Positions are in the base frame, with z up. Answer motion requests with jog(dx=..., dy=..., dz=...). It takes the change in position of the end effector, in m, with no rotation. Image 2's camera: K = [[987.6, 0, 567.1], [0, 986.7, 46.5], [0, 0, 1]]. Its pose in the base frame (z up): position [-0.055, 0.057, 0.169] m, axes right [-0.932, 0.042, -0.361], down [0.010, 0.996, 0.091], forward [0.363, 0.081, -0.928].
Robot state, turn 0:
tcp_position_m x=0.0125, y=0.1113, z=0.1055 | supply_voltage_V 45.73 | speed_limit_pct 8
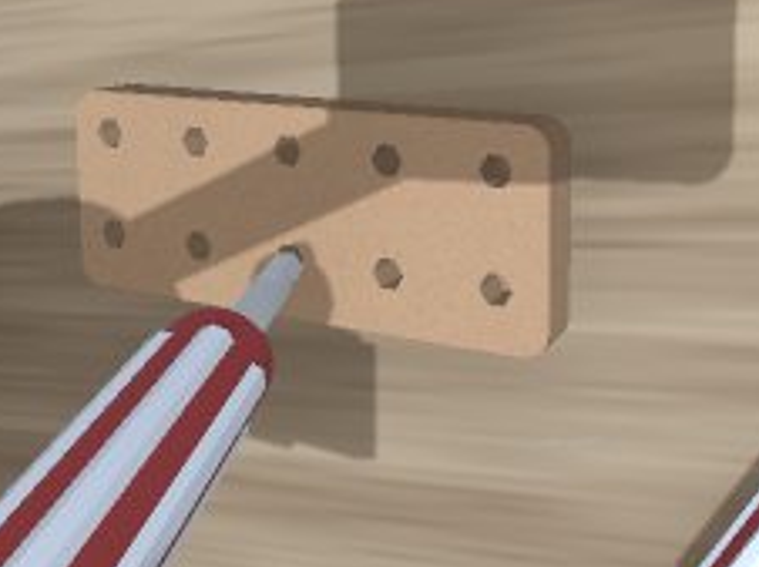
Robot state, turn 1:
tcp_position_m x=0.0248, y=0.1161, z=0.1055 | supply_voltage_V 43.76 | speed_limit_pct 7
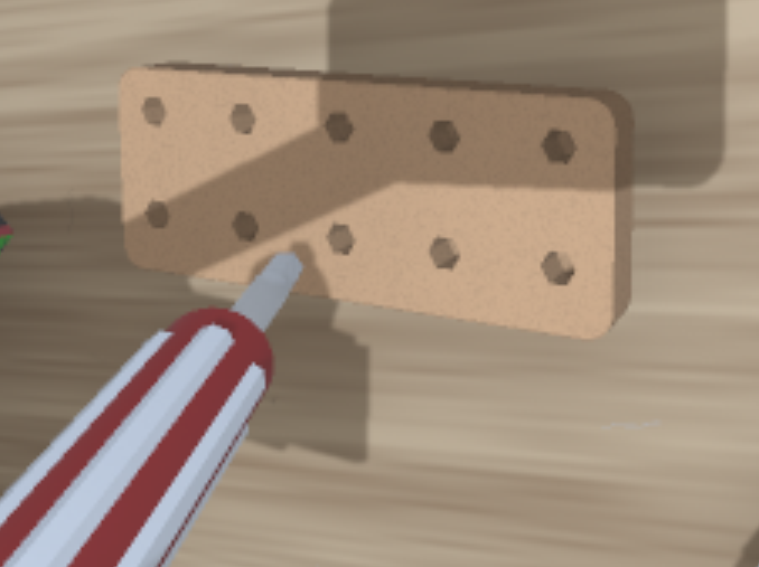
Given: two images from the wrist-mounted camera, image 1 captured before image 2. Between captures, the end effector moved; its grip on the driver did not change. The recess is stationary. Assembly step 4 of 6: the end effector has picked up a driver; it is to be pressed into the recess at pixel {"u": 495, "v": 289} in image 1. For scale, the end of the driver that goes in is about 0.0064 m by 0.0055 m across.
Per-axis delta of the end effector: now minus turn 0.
x=0.0123, y=0.0048, z=0.0000
